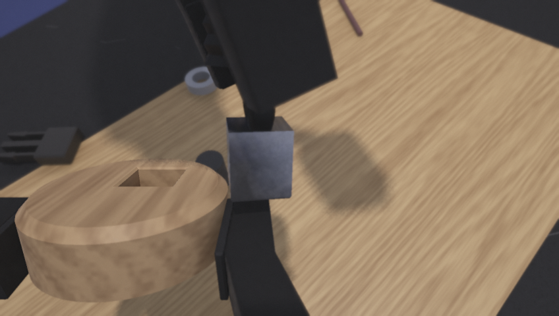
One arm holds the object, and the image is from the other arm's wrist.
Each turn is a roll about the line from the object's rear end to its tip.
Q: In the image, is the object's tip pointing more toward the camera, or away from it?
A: Away

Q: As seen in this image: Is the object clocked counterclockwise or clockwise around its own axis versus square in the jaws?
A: Clockwise

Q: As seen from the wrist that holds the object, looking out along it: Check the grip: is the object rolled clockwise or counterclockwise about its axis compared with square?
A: Clockwise

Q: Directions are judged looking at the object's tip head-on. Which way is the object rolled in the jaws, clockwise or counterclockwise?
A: Counterclockwise
